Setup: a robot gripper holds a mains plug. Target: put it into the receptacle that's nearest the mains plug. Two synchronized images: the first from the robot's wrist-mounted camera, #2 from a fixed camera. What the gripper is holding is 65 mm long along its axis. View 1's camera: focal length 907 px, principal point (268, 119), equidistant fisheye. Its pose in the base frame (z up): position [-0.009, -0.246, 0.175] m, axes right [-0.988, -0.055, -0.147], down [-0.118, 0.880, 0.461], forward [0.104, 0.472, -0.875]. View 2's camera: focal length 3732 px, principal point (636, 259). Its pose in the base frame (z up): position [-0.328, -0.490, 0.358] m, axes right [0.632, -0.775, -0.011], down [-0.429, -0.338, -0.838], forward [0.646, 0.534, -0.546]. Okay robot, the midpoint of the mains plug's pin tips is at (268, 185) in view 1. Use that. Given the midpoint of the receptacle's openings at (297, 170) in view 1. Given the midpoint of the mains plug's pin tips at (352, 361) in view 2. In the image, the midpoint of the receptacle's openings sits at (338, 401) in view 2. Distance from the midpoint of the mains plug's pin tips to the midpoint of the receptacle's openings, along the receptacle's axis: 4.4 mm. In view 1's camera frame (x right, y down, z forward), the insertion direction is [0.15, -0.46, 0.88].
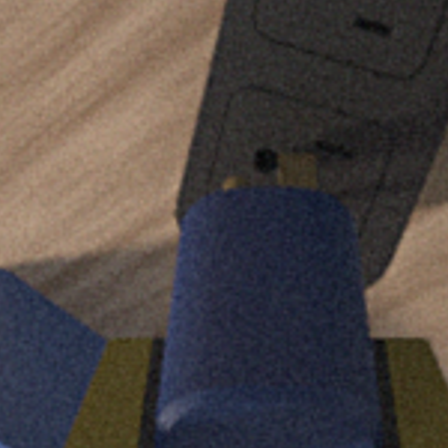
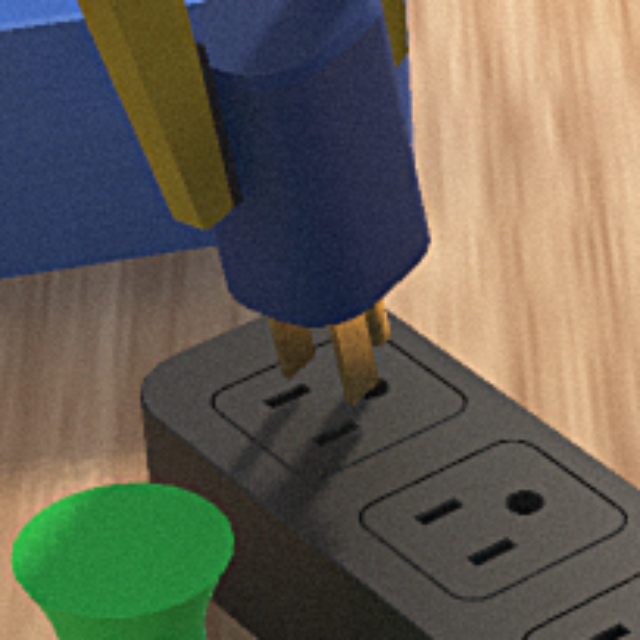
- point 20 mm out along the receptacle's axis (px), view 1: (283, 230)
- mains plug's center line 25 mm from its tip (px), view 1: (268, 270)
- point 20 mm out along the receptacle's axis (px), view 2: (331, 293)
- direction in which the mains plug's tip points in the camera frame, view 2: [0.13, 0.77, 0.62]
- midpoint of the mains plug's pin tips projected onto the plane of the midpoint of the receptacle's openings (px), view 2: (353, 384)
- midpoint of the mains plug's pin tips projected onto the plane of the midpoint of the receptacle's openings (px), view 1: (272, 173)
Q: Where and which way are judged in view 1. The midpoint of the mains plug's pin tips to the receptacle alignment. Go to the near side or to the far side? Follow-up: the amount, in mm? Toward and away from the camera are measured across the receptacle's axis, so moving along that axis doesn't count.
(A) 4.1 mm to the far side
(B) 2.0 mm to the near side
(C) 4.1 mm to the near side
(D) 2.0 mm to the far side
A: B
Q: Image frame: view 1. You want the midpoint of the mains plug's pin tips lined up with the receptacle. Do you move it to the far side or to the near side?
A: near side
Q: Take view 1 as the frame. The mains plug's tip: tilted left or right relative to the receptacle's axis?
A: left
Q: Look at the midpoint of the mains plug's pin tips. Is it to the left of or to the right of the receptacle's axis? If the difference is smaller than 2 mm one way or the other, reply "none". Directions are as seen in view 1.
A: left
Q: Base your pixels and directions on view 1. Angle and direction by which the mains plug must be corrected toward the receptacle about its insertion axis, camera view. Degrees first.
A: 14° clockwise
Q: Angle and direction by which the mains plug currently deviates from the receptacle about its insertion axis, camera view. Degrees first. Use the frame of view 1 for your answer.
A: 14° counterclockwise
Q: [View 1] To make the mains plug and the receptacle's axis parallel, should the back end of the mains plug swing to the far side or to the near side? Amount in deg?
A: 0 deg
